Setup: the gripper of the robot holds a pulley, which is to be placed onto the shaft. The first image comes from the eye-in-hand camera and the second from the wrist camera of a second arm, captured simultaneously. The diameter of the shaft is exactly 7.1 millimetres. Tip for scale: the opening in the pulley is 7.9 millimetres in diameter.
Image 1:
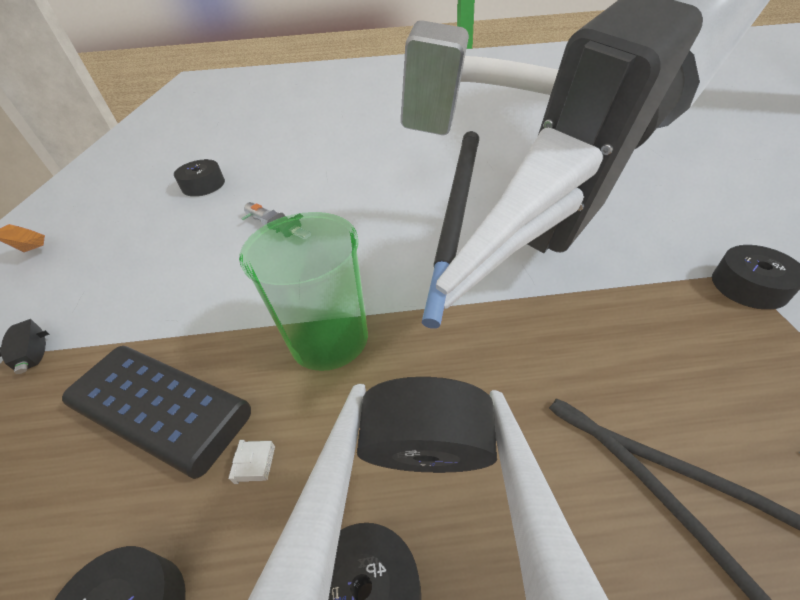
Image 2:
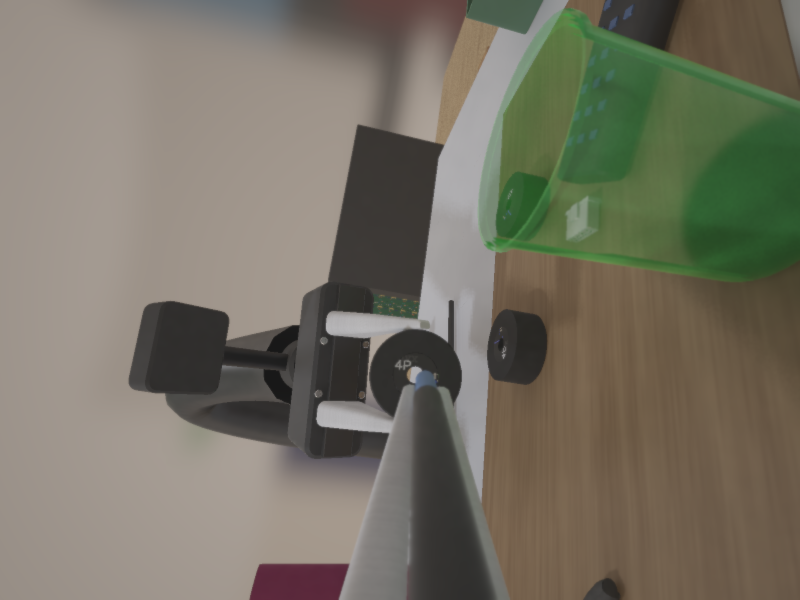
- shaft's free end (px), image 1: (430, 323)
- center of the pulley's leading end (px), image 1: (427, 401)
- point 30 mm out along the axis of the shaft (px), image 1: (414, 399)
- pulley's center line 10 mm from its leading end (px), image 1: (426, 432)
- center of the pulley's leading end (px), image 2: (415, 375)
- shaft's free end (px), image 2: (425, 380)
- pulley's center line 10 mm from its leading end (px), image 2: (415, 375)
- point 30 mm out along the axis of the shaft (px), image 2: (423, 366)
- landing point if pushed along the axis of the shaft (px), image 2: (415, 391)
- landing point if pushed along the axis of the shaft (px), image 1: (443, 321)
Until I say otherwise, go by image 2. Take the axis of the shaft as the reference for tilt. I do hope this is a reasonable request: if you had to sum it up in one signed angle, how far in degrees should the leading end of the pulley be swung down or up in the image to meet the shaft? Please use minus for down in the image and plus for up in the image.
-10°
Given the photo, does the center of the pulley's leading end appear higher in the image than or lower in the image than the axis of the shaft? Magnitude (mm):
4.1 mm lower
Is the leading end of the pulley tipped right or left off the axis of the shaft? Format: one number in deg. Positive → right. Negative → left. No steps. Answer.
1
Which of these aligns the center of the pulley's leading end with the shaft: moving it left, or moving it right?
right
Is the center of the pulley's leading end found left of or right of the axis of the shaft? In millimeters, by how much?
3.5 mm left
